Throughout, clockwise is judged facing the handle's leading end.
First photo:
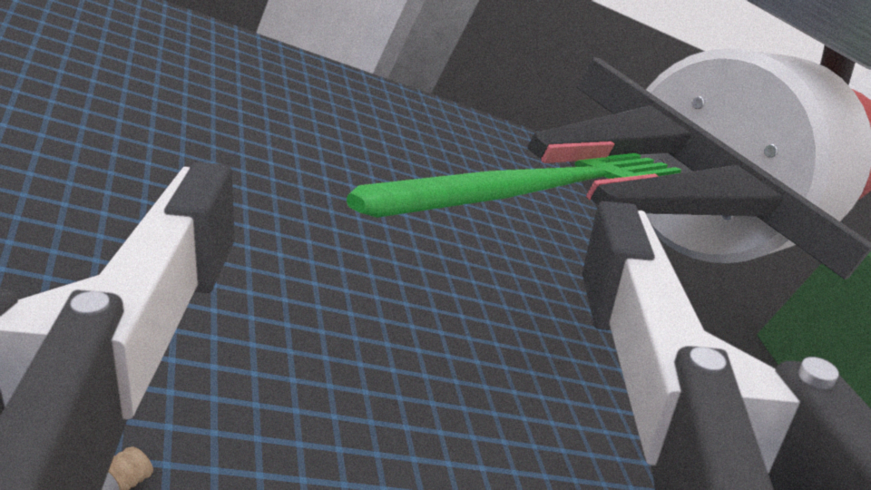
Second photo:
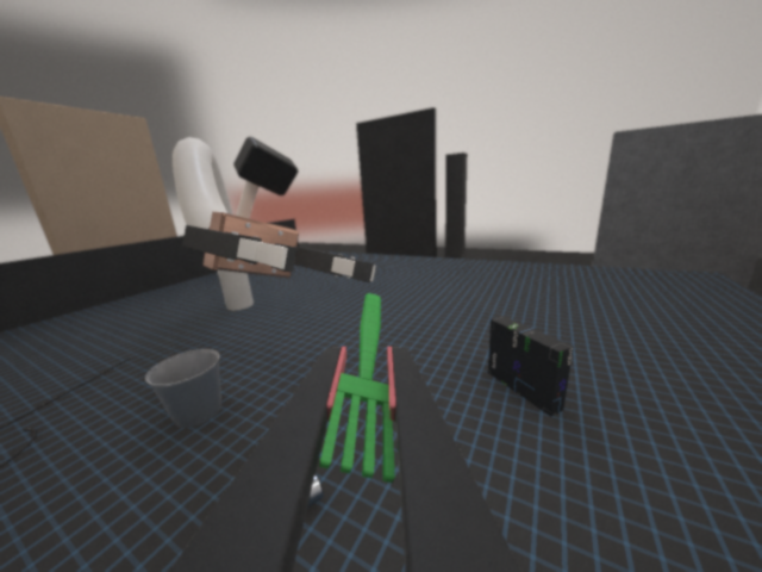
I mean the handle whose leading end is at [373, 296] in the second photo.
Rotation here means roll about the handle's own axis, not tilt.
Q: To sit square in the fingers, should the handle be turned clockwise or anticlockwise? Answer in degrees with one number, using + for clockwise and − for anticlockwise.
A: 16
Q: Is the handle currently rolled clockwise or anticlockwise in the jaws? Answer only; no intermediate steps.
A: Anticlockwise
